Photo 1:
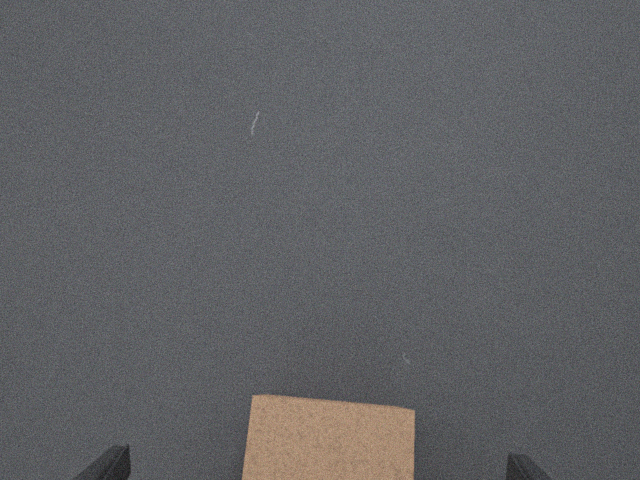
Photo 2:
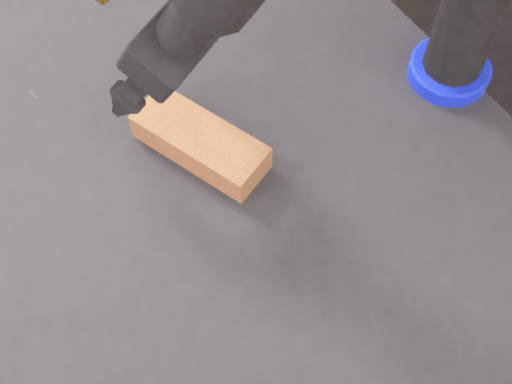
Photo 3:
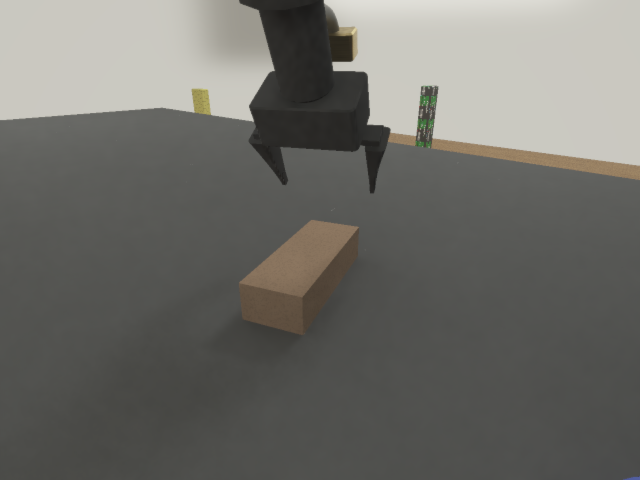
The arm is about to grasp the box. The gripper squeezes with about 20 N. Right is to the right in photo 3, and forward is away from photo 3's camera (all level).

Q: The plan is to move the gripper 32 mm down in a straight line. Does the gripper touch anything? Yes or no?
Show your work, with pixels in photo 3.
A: Path of the gripper's tip: [327, 186] to [327, 216]
Height above the table: 77 mm to 46 mm
Nothing is in the way.
Answer: No
